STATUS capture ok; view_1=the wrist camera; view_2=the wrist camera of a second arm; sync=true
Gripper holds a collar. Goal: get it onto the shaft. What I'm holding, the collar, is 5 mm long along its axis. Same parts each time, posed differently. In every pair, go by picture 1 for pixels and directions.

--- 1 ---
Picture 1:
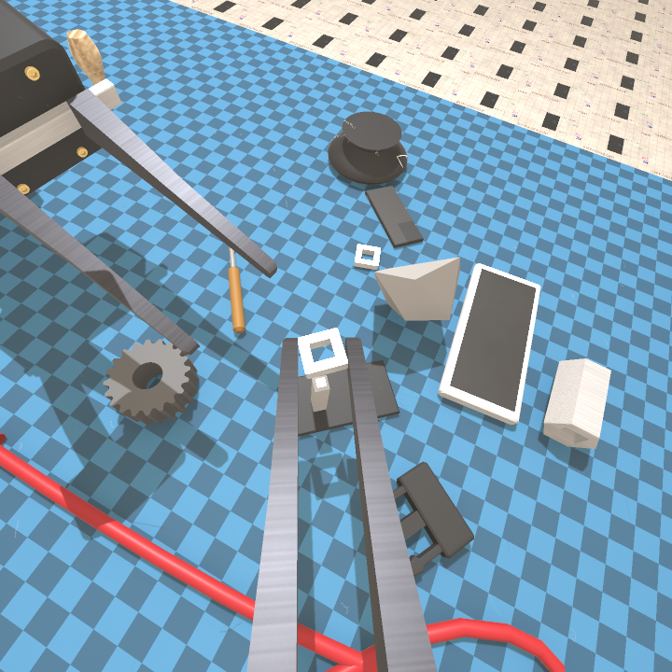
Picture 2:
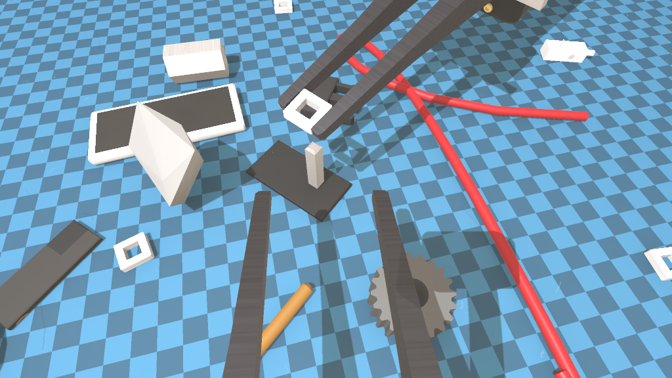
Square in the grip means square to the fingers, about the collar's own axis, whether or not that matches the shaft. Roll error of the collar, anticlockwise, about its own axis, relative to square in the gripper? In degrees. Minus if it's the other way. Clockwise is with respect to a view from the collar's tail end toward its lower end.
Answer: 11
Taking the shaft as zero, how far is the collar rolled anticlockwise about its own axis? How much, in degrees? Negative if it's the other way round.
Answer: 1
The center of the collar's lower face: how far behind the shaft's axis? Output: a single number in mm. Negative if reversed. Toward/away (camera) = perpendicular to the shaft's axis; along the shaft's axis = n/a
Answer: 2
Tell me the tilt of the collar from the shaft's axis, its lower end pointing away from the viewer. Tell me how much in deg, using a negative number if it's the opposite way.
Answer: -4
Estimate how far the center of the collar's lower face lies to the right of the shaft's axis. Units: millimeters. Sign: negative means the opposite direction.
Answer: 0
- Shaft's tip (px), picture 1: (321, 382)
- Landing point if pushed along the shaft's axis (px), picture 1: (320, 378)
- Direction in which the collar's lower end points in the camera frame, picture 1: [0.08, 0.52, 0.85]
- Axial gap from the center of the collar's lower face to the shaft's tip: 26 mm

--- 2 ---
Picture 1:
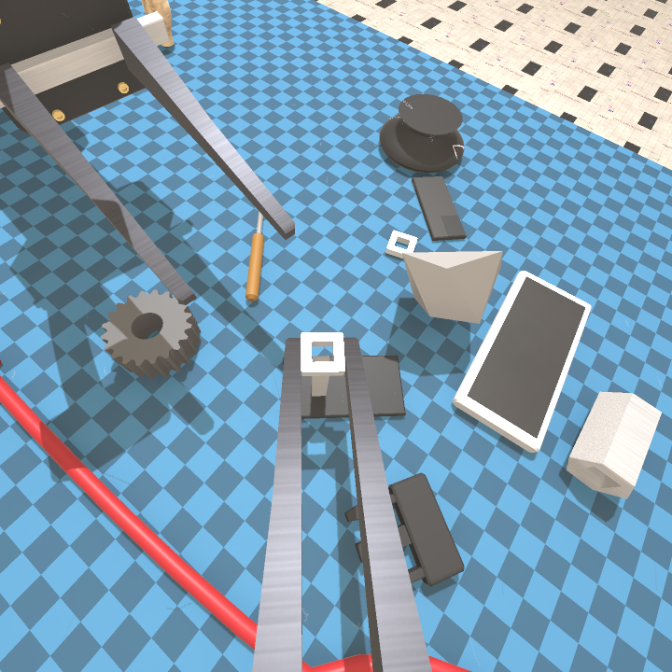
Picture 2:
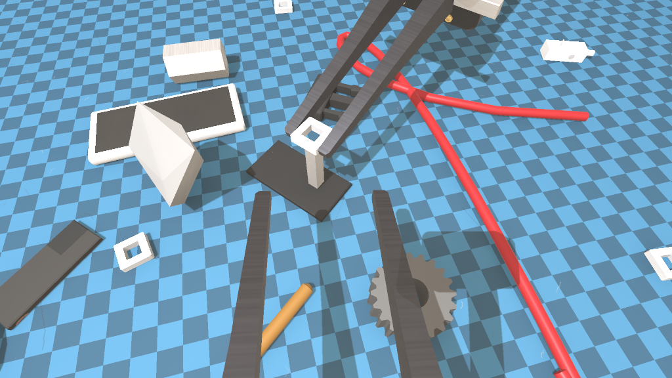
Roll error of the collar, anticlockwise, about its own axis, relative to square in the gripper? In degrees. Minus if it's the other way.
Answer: 0
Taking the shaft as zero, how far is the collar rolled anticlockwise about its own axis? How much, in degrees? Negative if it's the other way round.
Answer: 0
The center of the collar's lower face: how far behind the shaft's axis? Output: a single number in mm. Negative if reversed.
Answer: 0
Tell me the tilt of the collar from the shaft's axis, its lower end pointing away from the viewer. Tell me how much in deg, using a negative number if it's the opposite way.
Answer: 0
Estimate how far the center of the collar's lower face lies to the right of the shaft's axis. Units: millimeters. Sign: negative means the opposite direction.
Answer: 0
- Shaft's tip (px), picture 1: (321, 362)
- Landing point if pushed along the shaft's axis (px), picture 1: (321, 362)
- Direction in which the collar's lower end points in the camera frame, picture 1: [-0.08, 0.45, 0.89]
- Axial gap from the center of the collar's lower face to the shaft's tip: 7 mm

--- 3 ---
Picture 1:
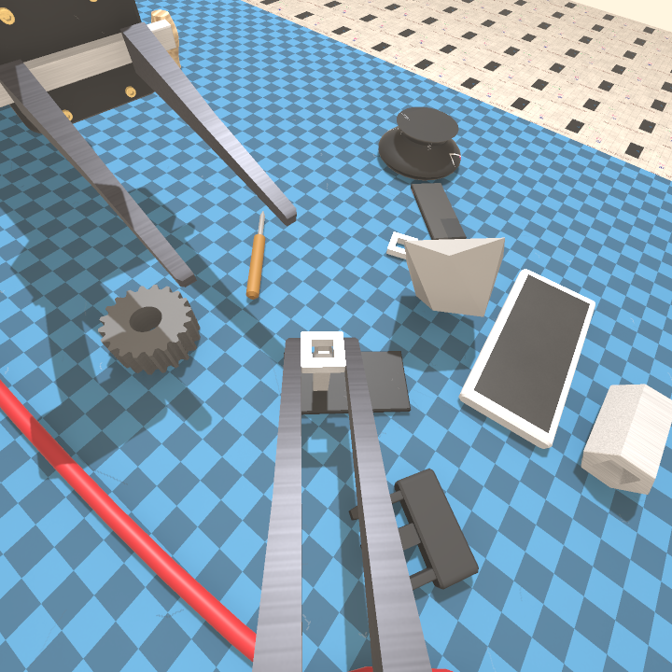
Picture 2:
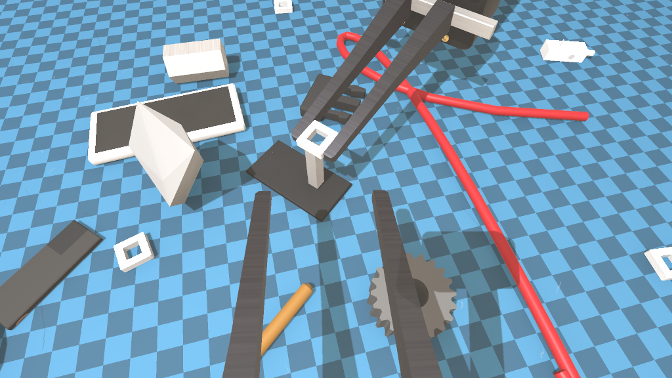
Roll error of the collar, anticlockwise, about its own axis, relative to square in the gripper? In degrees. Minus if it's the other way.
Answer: 0
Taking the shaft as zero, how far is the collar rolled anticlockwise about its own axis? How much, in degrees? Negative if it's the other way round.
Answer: 0
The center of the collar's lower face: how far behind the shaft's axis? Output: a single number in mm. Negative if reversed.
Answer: -4
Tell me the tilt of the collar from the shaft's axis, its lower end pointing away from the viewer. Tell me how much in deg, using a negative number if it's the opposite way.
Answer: -6
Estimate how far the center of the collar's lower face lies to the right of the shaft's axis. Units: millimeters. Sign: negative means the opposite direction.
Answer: 0
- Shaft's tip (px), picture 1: (323, 348)
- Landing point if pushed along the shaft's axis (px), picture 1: (322, 356)
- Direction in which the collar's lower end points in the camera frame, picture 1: [-0.07, 0.61, 0.79]
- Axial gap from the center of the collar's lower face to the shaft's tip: 1 mm
